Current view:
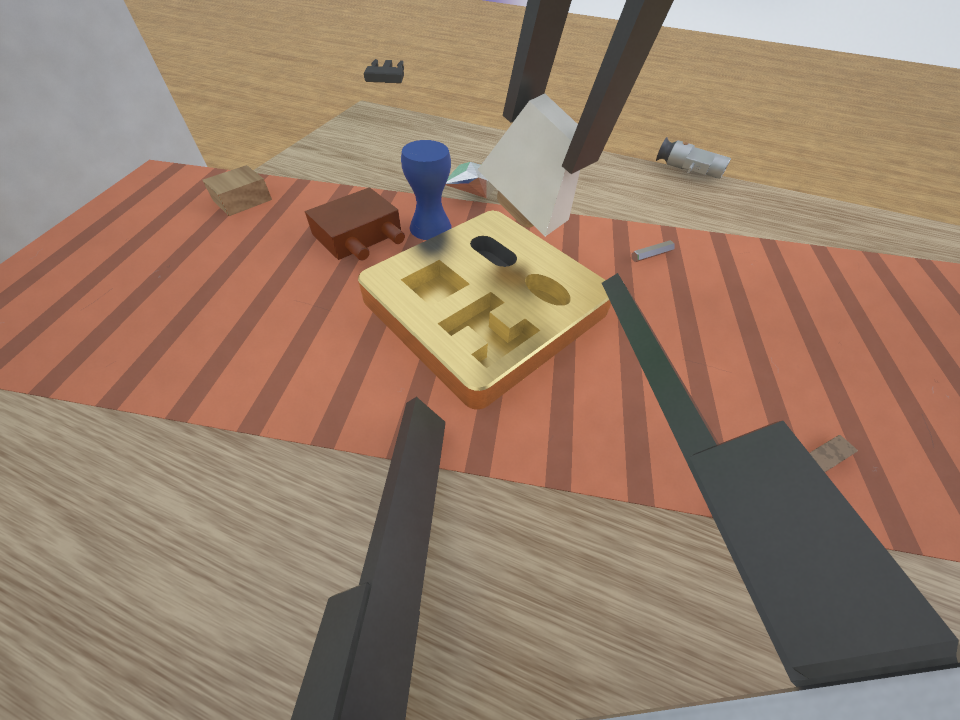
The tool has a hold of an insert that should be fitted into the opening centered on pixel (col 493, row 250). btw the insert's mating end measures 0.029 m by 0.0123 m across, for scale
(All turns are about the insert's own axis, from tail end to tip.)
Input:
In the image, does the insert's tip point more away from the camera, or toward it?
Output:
Away
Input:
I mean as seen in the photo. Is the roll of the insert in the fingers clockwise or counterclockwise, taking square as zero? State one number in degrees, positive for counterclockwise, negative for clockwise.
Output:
5
